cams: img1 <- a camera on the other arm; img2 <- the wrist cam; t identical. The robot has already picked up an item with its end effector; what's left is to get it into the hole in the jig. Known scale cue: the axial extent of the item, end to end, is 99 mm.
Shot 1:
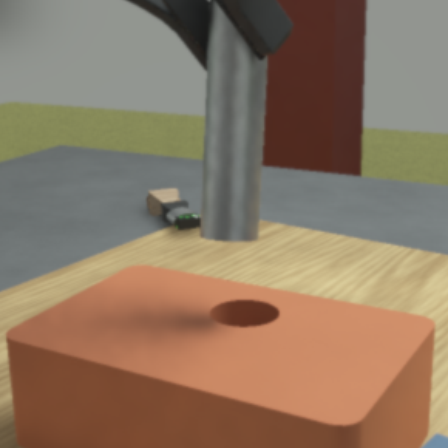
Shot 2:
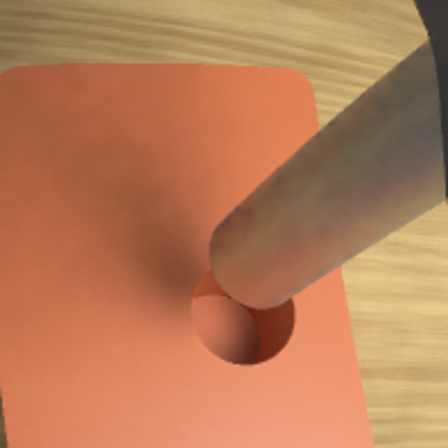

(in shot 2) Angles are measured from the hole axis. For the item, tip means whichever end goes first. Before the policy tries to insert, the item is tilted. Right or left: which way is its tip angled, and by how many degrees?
Left, 10 degrees
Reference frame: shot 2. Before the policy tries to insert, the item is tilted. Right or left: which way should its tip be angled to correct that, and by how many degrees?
Right, 10 degrees
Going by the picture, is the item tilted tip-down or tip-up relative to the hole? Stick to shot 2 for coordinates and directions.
tip-down
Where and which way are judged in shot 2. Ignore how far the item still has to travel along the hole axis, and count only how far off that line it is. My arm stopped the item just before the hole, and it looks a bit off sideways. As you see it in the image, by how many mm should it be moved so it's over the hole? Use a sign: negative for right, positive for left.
-6.0 mm
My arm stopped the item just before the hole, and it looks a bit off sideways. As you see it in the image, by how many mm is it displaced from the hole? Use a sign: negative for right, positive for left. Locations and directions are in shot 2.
+6.0 mm
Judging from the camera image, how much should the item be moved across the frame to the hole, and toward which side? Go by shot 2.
6.0 mm toward the right
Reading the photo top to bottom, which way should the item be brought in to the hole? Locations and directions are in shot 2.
Toward the bottom
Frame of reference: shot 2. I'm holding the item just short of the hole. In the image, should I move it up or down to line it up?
down
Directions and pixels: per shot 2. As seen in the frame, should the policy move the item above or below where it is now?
Below
